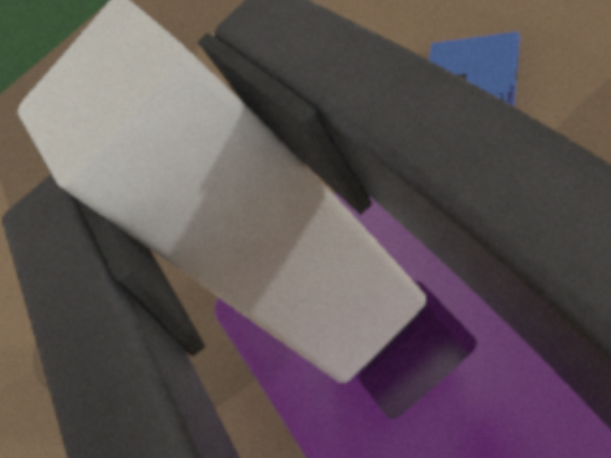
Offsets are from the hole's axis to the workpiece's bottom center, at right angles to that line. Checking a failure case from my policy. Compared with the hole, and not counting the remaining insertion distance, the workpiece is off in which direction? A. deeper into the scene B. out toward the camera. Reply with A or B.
A
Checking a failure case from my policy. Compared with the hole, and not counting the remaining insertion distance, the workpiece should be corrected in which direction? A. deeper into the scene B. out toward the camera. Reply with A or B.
B
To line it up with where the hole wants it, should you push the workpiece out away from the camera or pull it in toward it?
Pull in
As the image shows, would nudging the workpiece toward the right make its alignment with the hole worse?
No
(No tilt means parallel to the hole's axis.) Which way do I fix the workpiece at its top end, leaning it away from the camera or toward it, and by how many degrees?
Away from the camera, 3.3°
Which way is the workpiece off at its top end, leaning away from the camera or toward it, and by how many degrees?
Toward the camera, 3.3°
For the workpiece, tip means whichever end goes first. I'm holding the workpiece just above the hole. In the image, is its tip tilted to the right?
Yes
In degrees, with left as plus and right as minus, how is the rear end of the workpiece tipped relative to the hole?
+8.6°
